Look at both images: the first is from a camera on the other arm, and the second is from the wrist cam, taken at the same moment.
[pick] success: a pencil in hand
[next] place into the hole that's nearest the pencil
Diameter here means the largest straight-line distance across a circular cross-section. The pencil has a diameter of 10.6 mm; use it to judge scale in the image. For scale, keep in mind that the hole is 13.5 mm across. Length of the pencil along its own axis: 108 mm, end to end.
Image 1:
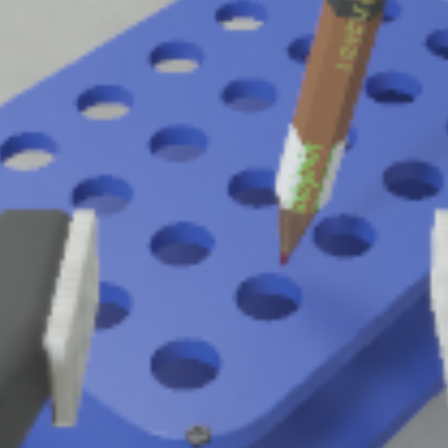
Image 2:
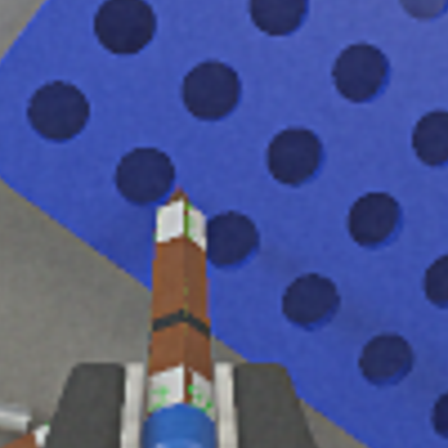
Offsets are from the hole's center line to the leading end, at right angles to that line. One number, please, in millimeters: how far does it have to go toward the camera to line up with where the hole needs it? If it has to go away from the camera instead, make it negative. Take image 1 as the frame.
+7.1 mm
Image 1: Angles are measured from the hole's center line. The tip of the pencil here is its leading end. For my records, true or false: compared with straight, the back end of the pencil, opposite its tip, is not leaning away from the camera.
True
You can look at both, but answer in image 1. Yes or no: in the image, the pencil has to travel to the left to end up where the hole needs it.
Yes
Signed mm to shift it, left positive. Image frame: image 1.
2.8 mm
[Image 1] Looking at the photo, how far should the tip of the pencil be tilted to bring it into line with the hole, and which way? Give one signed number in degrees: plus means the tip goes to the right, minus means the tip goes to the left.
11°
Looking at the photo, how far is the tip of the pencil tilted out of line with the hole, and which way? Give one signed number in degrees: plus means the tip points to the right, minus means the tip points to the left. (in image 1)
-11°
